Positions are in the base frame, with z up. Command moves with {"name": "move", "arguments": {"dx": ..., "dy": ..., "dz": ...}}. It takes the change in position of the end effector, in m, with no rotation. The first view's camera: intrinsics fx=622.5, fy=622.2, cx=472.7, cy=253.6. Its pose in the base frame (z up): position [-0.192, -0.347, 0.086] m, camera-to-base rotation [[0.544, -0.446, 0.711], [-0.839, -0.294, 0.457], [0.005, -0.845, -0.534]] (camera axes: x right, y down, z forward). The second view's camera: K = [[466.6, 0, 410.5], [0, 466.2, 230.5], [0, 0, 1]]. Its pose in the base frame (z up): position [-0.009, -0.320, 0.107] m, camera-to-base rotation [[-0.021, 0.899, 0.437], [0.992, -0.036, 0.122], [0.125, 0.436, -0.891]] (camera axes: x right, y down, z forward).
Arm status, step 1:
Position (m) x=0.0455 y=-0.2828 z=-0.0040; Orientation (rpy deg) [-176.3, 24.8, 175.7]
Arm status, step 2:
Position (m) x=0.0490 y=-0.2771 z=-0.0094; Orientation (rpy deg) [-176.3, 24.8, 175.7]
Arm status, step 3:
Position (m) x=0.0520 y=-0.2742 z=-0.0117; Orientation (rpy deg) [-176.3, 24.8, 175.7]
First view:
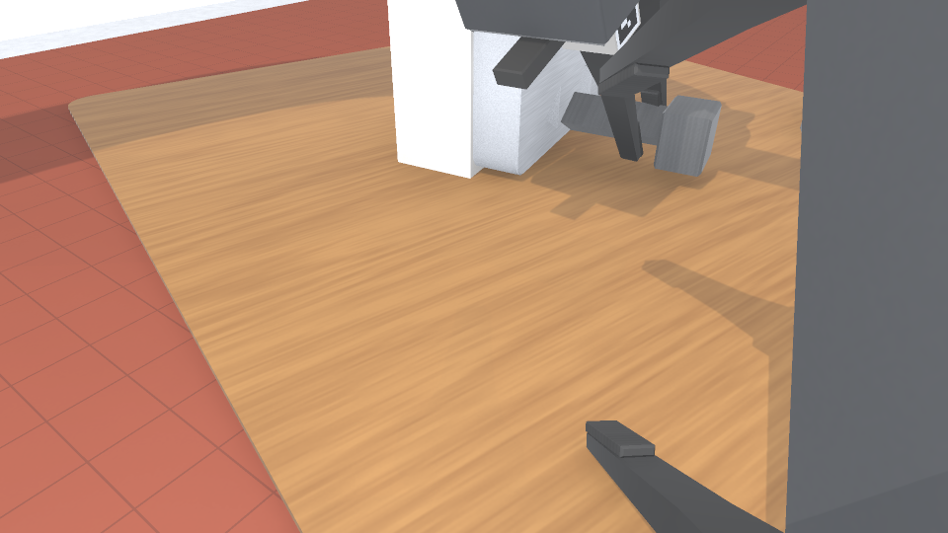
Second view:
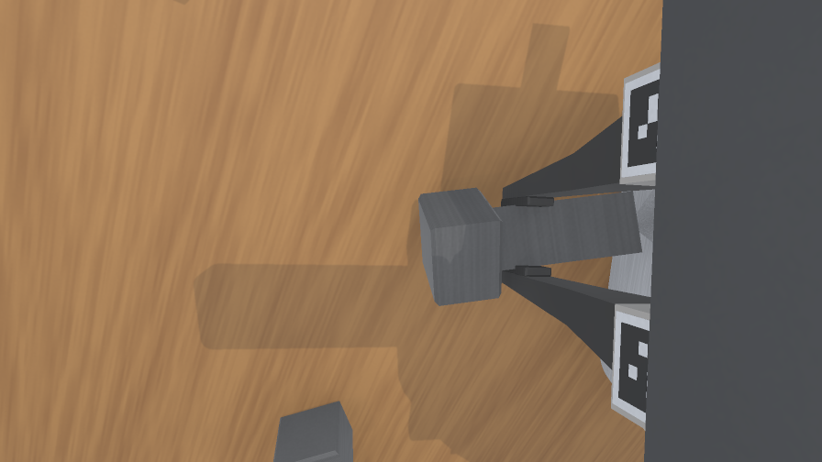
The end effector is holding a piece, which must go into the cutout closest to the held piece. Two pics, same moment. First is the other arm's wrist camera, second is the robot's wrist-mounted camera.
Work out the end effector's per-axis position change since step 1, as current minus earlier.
x=0.0065 y=0.0086 z=-0.0077
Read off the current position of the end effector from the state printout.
x=0.0520 y=-0.2742 z=-0.0117
